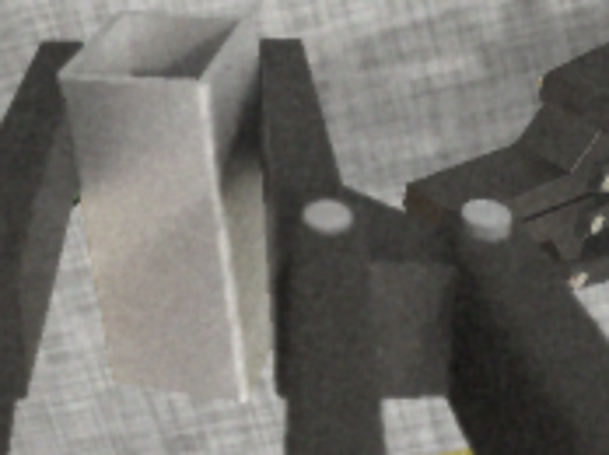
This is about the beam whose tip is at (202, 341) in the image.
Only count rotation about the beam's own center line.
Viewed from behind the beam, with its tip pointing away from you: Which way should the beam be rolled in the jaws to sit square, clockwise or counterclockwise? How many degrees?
Counterclockwise, 18°
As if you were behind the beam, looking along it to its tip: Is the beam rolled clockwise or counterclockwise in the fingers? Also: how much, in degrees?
Clockwise, 18°
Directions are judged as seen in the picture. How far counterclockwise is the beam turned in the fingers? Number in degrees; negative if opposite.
-18
